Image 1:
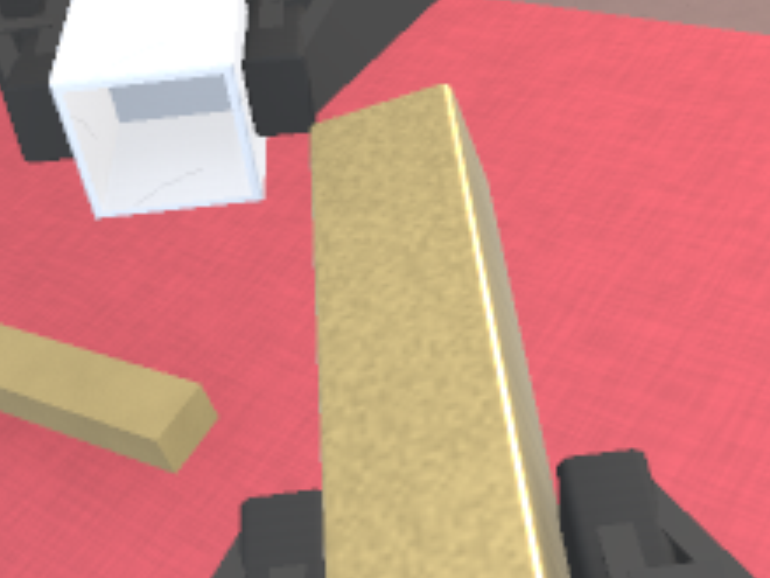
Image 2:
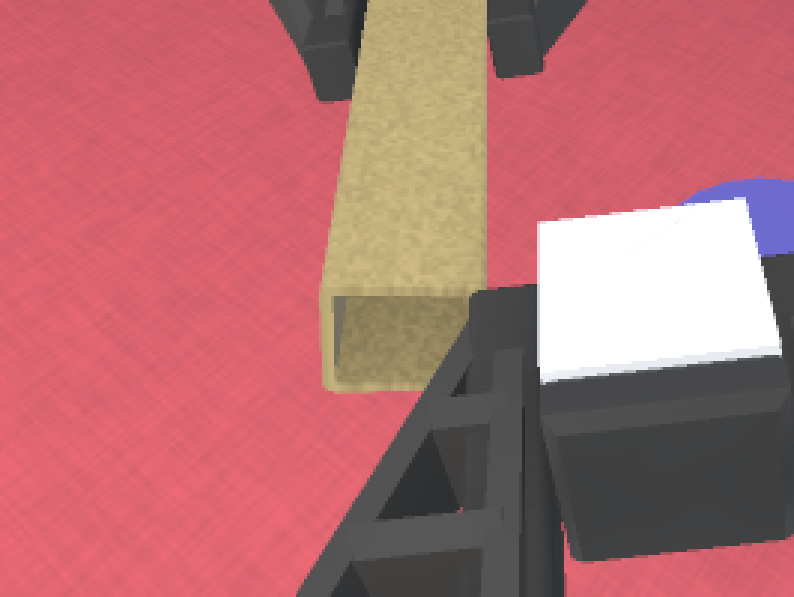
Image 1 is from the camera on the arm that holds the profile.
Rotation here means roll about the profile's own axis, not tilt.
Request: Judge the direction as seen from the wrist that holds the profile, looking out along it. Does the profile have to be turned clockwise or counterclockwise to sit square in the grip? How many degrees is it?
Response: clockwise, 13°
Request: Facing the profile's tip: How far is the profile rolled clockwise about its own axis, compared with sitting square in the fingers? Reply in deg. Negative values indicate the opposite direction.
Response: 13
